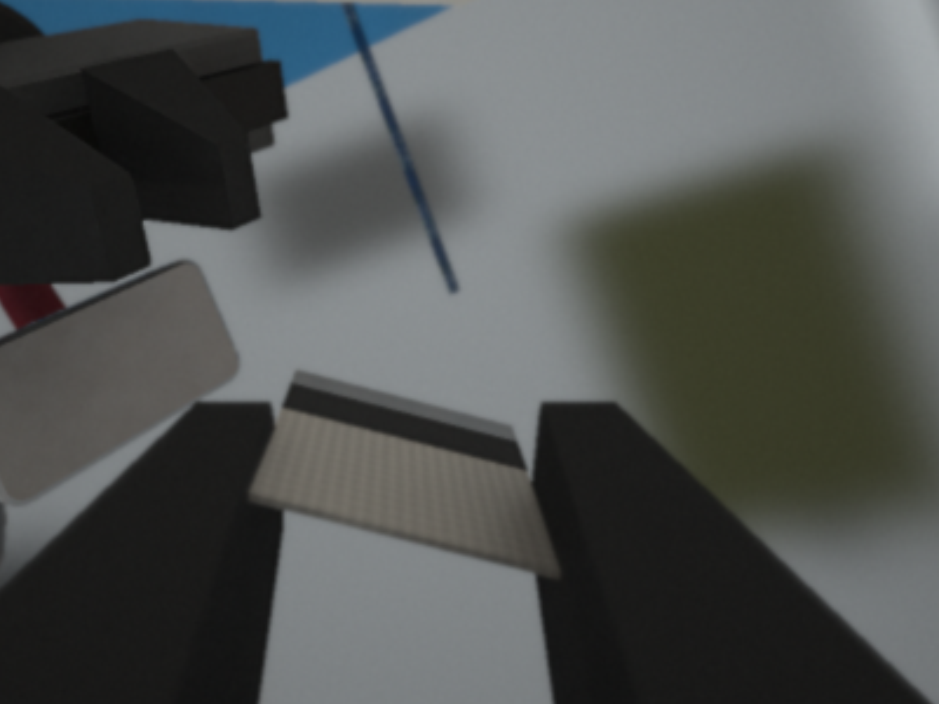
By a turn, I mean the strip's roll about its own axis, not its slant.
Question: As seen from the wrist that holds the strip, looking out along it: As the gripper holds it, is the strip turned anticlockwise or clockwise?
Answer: clockwise
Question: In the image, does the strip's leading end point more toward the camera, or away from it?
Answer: away
